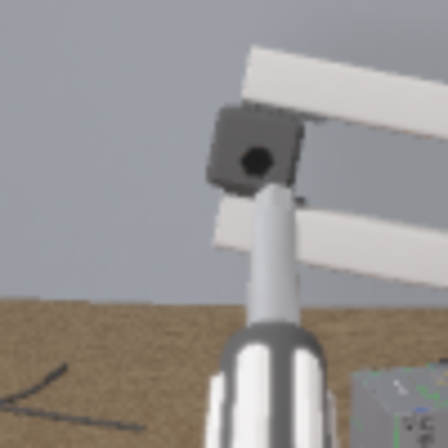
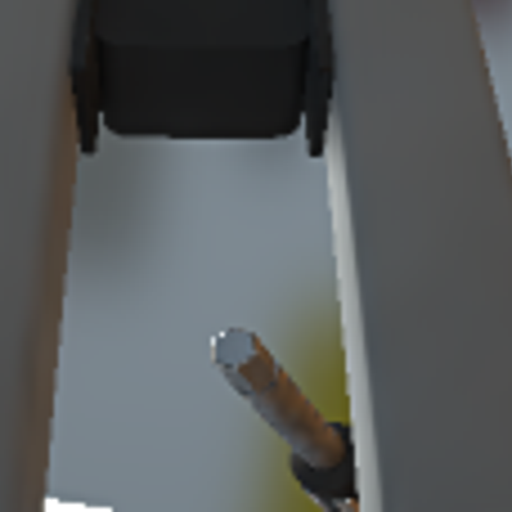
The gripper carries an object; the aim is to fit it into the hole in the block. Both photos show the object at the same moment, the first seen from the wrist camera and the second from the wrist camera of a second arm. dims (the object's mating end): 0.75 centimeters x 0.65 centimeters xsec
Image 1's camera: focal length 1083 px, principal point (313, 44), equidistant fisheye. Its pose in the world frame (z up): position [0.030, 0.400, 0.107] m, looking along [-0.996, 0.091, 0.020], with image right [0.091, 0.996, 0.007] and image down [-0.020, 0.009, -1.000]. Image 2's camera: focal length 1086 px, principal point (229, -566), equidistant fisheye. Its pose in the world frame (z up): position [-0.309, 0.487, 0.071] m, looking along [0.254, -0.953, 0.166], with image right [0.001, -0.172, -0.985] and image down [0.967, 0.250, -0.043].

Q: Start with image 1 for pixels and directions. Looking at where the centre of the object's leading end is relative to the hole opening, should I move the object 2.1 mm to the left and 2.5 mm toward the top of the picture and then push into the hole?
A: No. Swing the object's tail end 2 degrees to the right and 20 degrees toward the top of the picture, pivoting on its tip. Roll it 6 degrees anticlockwise, as seen from its tail end. Then make that move, and guide it straight in.
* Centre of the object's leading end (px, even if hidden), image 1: (275, 200)
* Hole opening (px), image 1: (258, 163)
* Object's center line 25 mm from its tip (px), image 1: (274, 269)
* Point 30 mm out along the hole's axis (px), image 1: (260, 172)
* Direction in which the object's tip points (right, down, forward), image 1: [-0.02, -0.30, 0.95]
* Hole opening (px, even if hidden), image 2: (223, 79)
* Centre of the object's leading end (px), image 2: (232, 347)
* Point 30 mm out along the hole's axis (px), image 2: (220, 225)
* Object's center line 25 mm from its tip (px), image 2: (284, 407)
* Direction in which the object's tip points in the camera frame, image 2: [-0.32, -0.91, -0.24]
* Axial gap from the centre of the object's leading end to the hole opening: 61.6 mm
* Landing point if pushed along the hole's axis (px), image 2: (244, 98)
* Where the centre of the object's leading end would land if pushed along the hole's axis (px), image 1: (267, 173)
